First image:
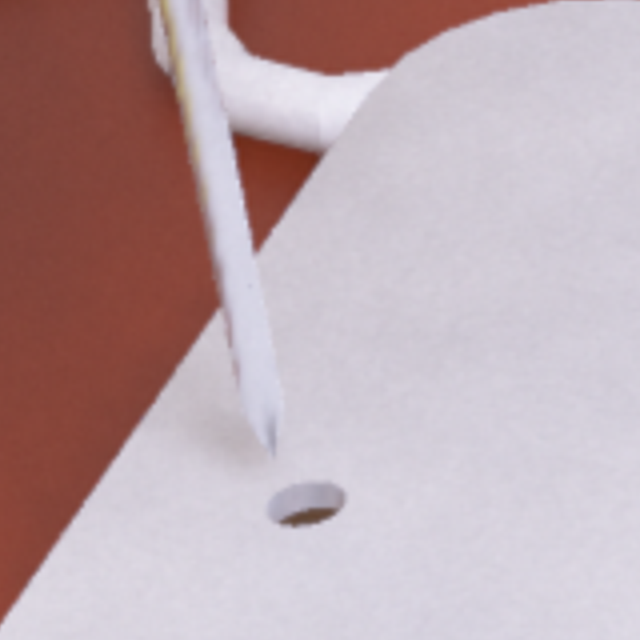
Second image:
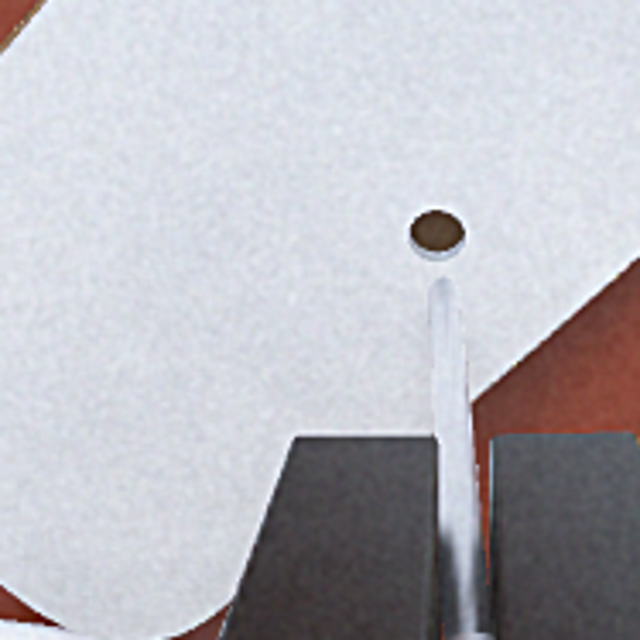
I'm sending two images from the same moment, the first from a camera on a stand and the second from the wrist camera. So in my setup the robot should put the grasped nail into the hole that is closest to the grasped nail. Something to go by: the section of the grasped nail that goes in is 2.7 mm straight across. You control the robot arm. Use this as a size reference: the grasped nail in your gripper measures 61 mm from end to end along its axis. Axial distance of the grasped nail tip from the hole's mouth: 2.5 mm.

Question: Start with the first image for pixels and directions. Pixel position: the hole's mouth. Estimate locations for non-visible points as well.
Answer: [305, 503]

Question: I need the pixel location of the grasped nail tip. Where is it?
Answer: [272, 455]

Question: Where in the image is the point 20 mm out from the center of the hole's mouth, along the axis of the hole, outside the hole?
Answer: [251, 237]

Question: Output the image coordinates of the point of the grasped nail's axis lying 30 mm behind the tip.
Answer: [196, 80]

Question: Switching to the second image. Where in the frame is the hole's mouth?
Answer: [436, 236]

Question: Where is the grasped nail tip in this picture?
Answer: [443, 277]

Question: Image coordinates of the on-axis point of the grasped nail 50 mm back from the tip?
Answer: [463, 573]

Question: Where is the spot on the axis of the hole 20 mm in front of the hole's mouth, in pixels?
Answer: [433, 344]

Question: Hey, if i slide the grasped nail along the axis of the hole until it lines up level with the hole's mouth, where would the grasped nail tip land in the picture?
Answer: [443, 265]

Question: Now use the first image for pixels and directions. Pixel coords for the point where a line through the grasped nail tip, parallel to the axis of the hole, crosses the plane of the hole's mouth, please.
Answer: [279, 487]

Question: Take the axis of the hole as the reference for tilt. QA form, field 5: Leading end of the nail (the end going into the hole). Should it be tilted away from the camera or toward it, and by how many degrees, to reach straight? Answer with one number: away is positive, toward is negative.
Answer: -7°

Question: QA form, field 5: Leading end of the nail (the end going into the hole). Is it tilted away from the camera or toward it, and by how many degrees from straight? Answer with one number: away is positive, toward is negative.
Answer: 7°

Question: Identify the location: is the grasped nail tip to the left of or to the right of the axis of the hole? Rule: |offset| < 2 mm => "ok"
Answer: ok

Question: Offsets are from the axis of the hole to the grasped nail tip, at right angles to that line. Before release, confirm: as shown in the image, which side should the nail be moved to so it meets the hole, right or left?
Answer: Right

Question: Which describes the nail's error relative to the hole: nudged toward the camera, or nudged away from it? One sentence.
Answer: It's nudged away from the camera.

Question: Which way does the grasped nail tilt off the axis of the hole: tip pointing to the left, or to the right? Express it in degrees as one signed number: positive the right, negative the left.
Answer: 0

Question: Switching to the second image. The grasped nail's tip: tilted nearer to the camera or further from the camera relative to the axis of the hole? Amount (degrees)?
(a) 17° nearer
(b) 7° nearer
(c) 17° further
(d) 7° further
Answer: d

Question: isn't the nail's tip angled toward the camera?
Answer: no

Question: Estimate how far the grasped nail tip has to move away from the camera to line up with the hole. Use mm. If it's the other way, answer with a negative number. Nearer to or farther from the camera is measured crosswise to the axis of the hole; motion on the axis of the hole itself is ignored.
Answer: -2.9

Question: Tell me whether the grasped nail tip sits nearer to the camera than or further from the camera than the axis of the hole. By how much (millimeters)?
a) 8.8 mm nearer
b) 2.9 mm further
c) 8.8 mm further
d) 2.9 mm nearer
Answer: b
